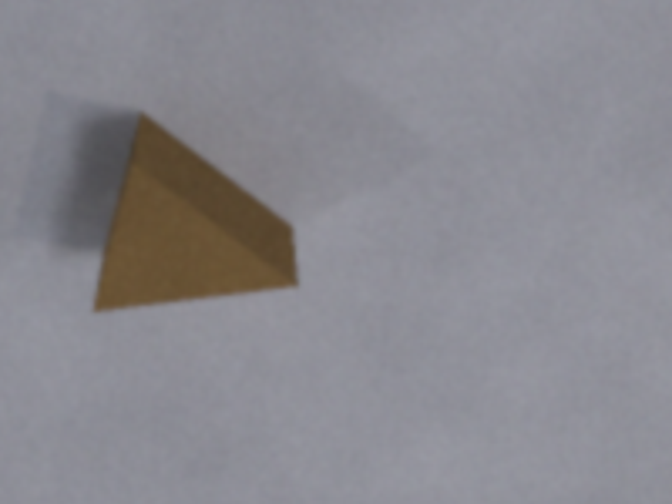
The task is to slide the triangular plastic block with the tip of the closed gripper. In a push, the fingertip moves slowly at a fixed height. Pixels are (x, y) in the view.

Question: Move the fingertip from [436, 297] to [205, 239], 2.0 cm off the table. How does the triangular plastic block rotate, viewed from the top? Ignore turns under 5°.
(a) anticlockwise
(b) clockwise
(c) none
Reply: c
